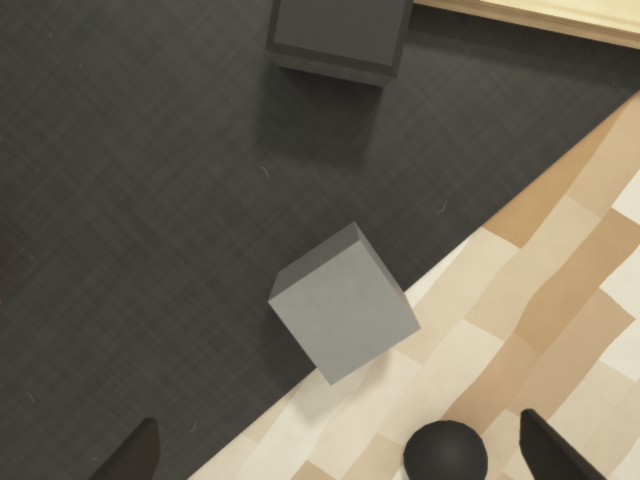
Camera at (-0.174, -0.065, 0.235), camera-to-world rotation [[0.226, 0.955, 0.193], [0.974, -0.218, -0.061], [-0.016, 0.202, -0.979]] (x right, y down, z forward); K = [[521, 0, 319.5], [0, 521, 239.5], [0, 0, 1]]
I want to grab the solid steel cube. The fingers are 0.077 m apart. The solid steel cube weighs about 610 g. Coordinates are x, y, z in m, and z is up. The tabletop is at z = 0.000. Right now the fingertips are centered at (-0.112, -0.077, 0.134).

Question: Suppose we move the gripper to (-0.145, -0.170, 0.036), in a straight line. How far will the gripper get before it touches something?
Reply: All the way
